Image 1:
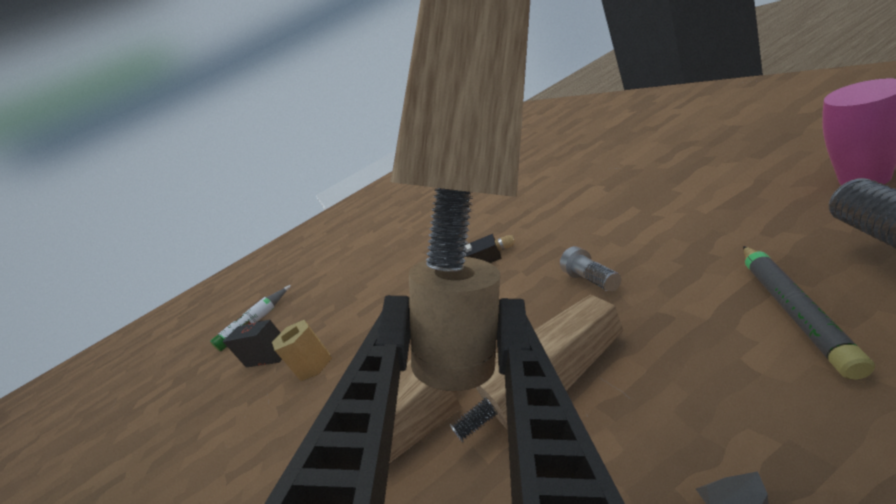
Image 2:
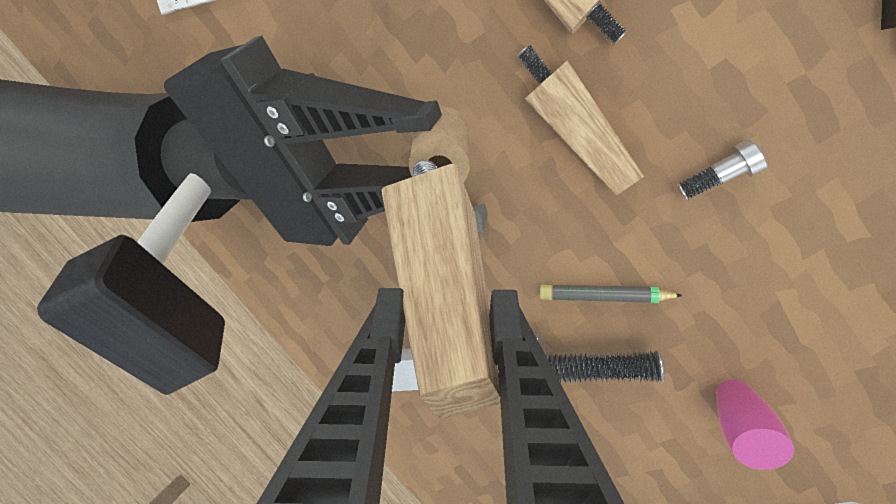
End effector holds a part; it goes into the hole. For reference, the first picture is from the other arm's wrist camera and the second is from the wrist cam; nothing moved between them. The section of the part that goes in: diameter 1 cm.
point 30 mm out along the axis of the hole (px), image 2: (436, 214)

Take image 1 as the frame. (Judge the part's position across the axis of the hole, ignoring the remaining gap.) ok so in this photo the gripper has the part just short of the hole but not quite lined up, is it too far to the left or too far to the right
too far to the left
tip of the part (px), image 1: (445, 266)
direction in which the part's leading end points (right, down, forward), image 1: [-0.11, 0.97, 0.22]
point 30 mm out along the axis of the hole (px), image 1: (456, 157)
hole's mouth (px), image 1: (454, 272)

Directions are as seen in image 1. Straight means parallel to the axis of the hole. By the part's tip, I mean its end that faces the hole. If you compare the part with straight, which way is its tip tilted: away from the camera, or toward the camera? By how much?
Toward the camera, 7 degrees

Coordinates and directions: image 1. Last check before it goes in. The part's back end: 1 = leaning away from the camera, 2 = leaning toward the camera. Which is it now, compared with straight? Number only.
1
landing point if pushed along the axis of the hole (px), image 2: (425, 165)
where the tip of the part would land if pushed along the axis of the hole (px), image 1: (444, 279)
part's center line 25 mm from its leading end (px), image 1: (456, 166)

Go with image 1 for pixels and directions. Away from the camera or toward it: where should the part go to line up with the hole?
Away from it

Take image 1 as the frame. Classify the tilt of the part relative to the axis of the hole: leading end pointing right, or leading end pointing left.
left

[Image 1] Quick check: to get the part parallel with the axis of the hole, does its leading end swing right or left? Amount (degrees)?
6° right
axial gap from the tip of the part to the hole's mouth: 3.6 mm
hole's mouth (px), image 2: (439, 167)
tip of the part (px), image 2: (425, 170)
